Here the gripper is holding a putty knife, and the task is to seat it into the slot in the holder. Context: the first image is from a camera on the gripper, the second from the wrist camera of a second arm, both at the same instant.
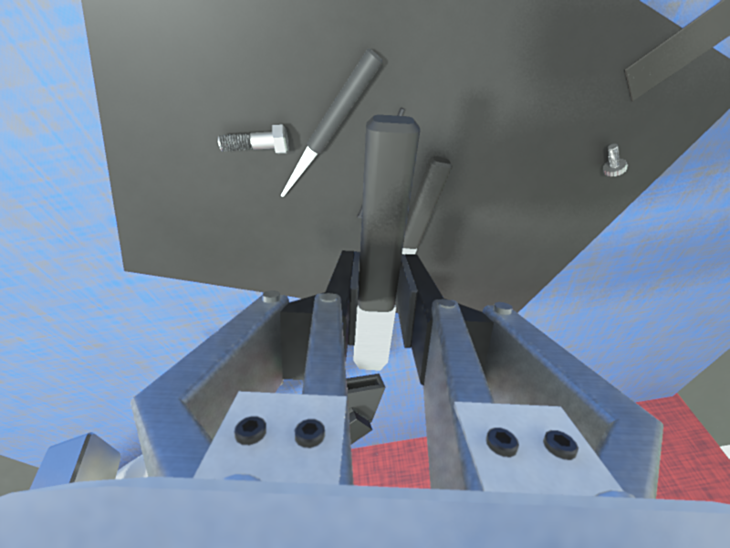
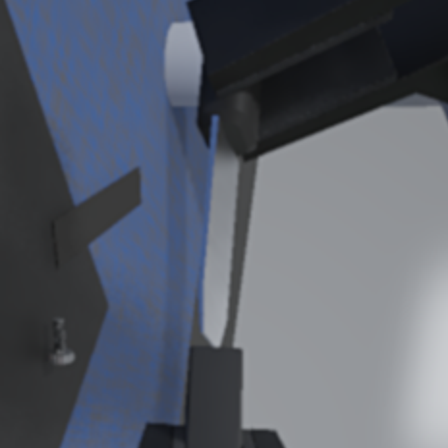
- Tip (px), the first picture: (369, 369)
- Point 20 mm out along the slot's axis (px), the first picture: (368, 359)
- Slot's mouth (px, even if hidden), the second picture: (211, 378)

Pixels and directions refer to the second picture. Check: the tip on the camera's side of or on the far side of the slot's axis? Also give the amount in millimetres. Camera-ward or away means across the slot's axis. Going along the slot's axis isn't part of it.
Far side, 2.9 mm

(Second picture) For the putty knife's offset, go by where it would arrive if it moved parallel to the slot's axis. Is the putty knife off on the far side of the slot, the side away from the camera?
Yes
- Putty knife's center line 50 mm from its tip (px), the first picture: (376, 303)

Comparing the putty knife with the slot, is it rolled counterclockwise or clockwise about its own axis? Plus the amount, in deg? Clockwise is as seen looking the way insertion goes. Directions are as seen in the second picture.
Clockwise, 20 deg

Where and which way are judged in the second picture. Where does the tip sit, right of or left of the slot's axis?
Left
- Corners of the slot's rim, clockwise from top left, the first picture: (342, 383), (376, 377), (379, 383), (344, 389)

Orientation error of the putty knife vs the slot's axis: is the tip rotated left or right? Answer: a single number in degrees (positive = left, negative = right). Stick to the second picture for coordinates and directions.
2
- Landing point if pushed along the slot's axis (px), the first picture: (365, 381)
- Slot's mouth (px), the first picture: (360, 383)
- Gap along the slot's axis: 10.7 mm
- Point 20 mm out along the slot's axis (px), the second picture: (214, 297)
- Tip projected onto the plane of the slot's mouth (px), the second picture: (208, 385)
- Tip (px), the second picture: (209, 341)

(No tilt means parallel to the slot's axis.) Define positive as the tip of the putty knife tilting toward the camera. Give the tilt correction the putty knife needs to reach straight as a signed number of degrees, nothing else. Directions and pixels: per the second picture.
11
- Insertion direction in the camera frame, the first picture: [-0.21, 0.81, 0.55]
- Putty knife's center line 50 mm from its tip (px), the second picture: (226, 135)

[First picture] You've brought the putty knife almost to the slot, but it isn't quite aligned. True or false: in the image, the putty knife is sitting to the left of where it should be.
False

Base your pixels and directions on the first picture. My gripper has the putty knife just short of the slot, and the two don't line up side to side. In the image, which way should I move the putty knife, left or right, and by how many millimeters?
Left, 2.1 mm

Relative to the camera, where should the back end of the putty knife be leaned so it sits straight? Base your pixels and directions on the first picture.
Away from the camera

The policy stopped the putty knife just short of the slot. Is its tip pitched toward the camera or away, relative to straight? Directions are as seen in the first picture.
Its tip is pitched away from the camera.

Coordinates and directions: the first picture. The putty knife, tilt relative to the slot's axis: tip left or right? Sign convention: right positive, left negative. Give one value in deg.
8

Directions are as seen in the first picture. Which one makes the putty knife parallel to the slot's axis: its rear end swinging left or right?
Right
